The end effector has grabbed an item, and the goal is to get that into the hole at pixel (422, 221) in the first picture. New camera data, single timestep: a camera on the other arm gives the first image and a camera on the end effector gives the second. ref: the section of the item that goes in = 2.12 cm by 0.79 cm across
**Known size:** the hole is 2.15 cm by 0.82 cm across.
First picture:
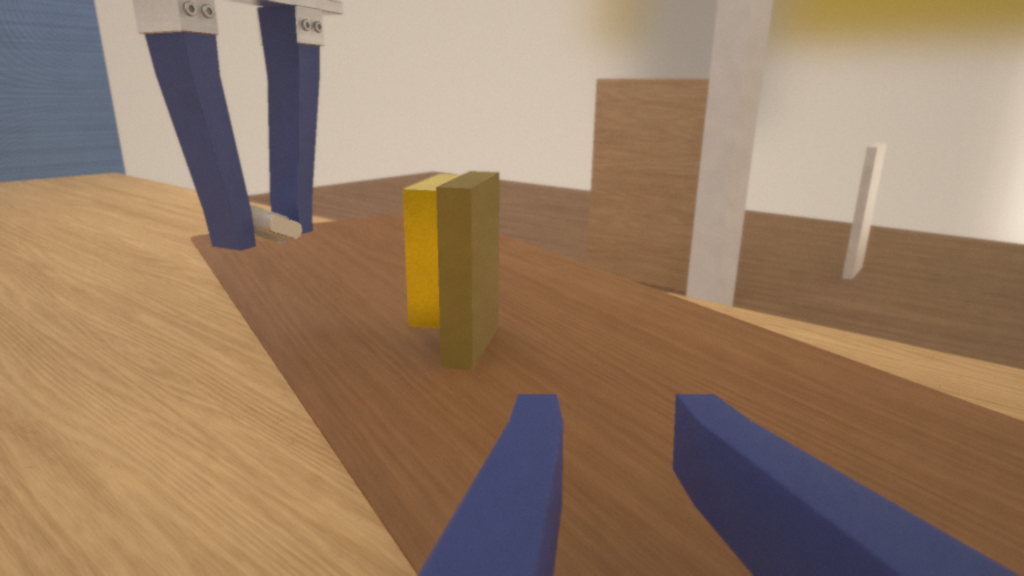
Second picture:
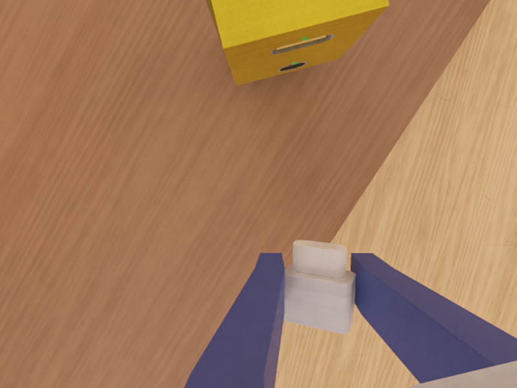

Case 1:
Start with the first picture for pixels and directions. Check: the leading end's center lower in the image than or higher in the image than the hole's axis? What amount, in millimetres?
lower, 6.2 mm
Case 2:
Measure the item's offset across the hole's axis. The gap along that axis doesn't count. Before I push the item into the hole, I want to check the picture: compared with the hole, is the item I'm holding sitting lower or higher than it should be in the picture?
lower
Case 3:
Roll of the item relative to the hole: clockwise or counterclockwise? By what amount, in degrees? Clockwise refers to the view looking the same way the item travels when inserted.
counterclockwise, 24 deg
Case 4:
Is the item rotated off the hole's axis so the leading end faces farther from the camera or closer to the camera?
closer
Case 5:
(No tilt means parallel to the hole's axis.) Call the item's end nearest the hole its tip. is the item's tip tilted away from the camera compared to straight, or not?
no
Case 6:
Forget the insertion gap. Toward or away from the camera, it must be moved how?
Toward the camera
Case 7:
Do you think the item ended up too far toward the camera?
No
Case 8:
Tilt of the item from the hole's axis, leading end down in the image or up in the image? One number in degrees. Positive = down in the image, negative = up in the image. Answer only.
3
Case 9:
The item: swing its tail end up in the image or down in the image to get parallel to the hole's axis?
down
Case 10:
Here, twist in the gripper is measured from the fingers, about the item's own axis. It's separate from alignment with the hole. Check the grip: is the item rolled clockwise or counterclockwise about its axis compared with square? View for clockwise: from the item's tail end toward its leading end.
counterclockwise
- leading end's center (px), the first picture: (286, 227)
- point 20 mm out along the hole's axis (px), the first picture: (380, 219)
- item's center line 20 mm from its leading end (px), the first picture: (256, 223)
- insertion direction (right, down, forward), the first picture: [0.98, 0.07, -0.18]
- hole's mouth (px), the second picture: (301, 44)
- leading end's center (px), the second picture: (319, 244)
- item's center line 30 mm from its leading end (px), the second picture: (317, 316)
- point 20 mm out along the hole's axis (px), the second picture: (314, 104)
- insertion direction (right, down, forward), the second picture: [-0.24, -0.96, -0.13]
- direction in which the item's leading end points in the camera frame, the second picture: [0.00, -0.99, -0.15]
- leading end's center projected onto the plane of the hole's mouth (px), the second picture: (276, 57)
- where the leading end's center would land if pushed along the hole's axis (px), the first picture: (429, 235)
